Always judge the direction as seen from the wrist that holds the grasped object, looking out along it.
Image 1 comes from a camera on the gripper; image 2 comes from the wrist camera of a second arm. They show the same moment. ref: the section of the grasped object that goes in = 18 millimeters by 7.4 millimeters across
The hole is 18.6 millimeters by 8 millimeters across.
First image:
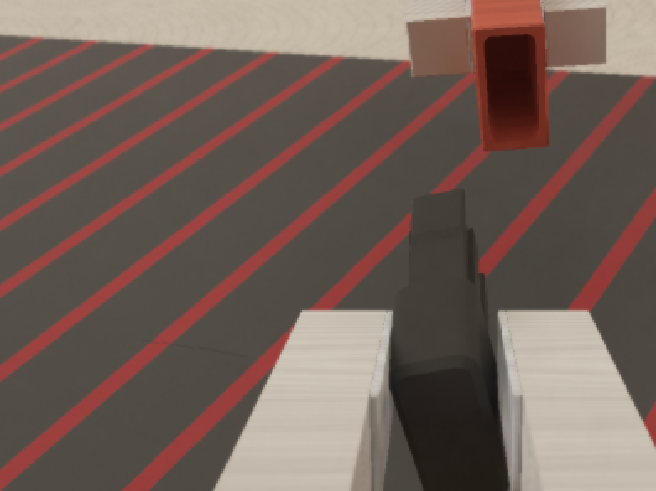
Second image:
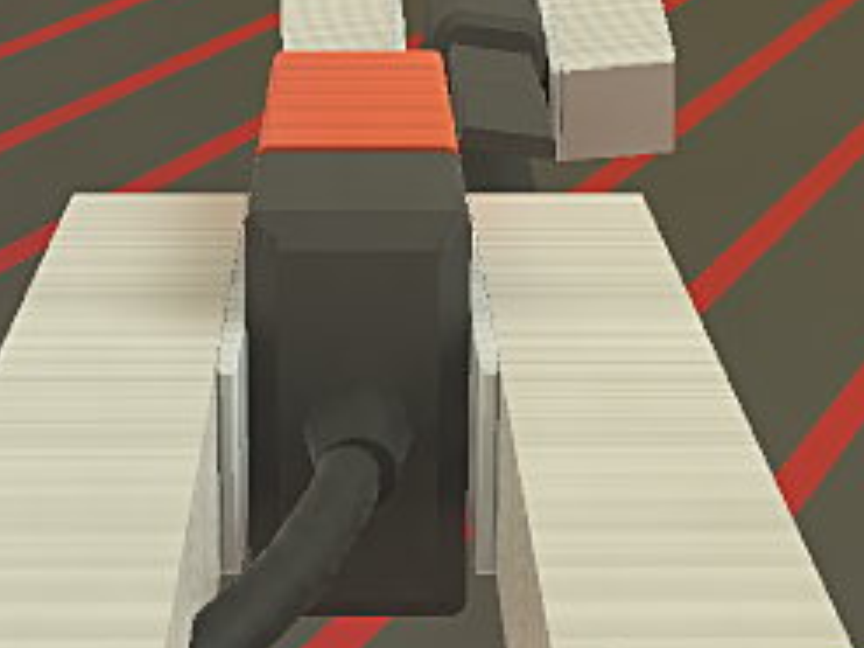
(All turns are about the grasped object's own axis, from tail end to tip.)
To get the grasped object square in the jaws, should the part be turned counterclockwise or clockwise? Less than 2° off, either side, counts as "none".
Clockwise
